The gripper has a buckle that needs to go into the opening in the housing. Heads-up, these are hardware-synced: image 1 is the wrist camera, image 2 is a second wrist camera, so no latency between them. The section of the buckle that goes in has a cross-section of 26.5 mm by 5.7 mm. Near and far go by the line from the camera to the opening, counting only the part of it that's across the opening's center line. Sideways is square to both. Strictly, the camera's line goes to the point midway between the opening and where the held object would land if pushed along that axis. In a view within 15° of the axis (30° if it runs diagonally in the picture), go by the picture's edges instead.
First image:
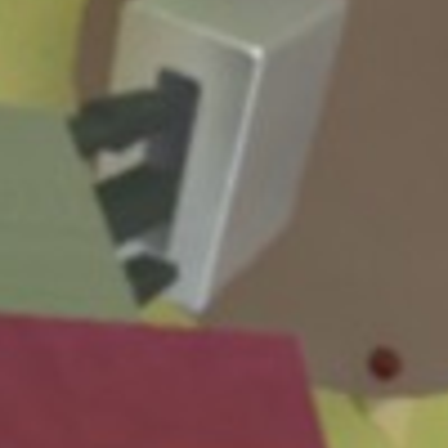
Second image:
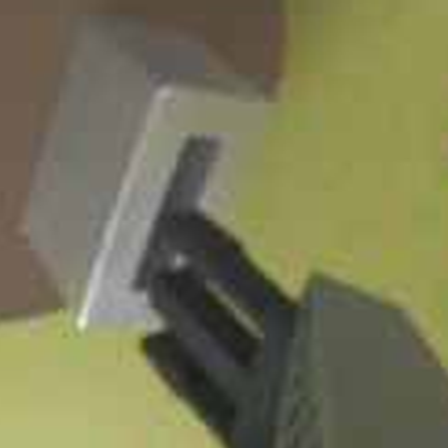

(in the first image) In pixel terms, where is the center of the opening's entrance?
[163, 165]
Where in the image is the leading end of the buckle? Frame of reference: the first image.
[161, 187]
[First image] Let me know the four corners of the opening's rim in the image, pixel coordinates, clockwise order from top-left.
[159, 63], [203, 82], [166, 258], [127, 238]
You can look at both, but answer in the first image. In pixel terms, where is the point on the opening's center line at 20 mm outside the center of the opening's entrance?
[75, 230]
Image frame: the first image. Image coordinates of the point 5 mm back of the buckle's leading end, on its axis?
[134, 201]
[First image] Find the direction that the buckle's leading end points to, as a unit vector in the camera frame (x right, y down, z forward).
[0.69, -0.42, 0.60]
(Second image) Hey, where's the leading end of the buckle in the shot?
[165, 281]
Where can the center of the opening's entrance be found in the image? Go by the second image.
[173, 217]
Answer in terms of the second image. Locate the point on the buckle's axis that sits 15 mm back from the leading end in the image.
[229, 349]
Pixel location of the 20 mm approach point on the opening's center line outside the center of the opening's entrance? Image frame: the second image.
[239, 297]
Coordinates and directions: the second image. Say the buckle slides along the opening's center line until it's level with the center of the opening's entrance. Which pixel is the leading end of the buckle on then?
[134, 240]
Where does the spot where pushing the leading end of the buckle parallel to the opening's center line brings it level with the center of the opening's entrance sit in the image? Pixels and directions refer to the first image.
[204, 155]
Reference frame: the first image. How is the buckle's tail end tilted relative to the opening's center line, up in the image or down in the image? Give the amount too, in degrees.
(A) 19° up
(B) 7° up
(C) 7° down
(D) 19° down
B
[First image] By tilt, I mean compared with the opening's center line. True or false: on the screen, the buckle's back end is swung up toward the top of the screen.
True
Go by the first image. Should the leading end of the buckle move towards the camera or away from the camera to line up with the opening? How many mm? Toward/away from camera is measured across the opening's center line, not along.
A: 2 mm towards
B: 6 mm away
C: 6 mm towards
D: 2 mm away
B
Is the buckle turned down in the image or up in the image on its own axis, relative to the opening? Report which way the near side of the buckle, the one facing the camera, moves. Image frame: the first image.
Up
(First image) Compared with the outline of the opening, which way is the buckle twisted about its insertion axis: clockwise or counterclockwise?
It's twisted counterclockwise.
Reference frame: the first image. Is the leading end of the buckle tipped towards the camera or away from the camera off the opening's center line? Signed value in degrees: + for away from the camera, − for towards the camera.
-4
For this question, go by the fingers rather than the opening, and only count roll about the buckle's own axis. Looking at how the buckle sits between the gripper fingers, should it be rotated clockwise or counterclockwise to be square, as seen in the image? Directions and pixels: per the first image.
Clockwise
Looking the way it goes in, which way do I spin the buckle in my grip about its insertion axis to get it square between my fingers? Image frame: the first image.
Clockwise
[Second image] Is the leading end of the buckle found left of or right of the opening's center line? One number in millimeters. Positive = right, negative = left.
-6
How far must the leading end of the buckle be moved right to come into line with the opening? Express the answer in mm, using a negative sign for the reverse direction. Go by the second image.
6
